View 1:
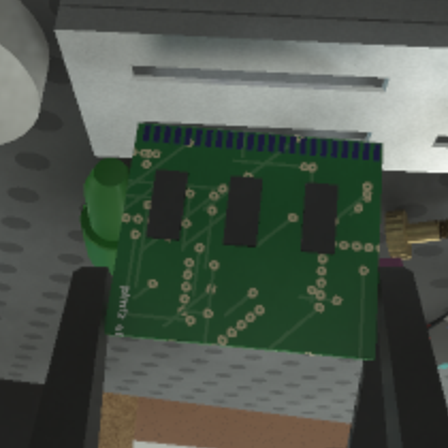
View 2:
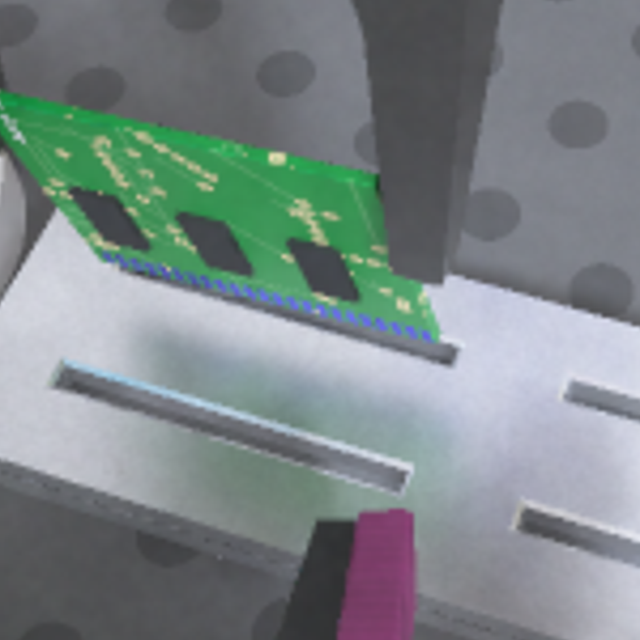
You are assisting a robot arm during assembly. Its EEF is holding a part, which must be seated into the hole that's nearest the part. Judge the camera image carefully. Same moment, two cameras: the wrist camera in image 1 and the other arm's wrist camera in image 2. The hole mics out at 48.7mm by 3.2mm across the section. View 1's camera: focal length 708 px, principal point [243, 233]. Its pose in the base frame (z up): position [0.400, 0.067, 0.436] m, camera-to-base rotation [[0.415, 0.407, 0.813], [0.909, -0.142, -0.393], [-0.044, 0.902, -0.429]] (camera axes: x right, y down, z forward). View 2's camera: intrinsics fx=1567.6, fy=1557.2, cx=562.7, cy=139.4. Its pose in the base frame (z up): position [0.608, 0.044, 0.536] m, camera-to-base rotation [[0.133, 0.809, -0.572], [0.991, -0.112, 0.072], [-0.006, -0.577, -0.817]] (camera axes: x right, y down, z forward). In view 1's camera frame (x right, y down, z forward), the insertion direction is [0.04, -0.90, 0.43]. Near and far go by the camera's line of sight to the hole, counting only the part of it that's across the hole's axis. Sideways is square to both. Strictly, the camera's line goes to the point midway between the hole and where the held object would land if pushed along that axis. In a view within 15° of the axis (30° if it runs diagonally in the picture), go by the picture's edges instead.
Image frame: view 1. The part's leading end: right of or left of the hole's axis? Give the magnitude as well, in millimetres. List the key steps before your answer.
Leading end at [259, 134], hole at [257, 79]
Gap along the axis ≈ 9.8 mm
Pushed straight in, it lands at [261, 92]
Its miss has a component of 4.0 px right
Scale that way ≈ 5.11 px/mm
Offset = 4.0 / 5.11 = 0.8 mm
Answer: right, 0.8 mm

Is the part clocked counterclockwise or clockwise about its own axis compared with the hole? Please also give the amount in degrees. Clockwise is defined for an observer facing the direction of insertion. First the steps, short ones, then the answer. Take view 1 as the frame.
Across its leading end, its midline runs from [140, 124] to [380, 144]
Matched to the hole, that would run from [140, 122] to [379, 145]
So it's rolled about 1° counterclockwise
Answer: counterclockwise, 1°

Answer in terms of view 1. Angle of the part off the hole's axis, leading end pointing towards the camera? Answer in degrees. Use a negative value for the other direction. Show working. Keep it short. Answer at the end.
Leading end at [259, 134]
30 mm back along its center line: [244, 283]
If it were straight, that would be at [253, 278]
The difference has a component of 6.5 px farther from the camera
At about 2.09 px/mm, that's 6.5 / 2.09 = 3.1 mm
Its tail end leans asin(3.1 / 30) = 6° that way, so its leading end points closer to the camera
Answer: +6

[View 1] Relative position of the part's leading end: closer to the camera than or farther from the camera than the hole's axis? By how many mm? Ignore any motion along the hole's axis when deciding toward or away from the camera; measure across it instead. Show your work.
View 1: leading end at [259, 134], hole at [257, 79]
View 2: leading end at [267, 296], hole at [285, 305]
Let g be the gap along the axis, d the offset away from view 1's camera, and s the offset to the right in view 1
s ≈ 0.8 mm
In view 1 it looks 10.3 mm out along the axis: 0.79 g + 0.61 d = 10.3
In view 2 it looks 1.8 mm out along the axis: 0.51 g - 0.68 d - 0.52 s = 1.8
Solving: g = 9.9 mm, d = 4.1 mm
Answer: farther, 4.1 mm

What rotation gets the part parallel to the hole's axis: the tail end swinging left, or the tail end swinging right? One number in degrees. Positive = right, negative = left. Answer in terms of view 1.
+3
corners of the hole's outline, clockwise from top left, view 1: [131, 67], [385, 80], [382, 90], [133, 78]
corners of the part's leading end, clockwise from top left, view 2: [108, 251], [438, 332], [434, 343], [103, 262]
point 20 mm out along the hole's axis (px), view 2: [261, 226]
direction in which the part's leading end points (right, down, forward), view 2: [0.09, 0.50, 0.86]
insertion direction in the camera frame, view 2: [0.01, 0.58, 0.82]
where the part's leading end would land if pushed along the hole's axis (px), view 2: [279, 332]
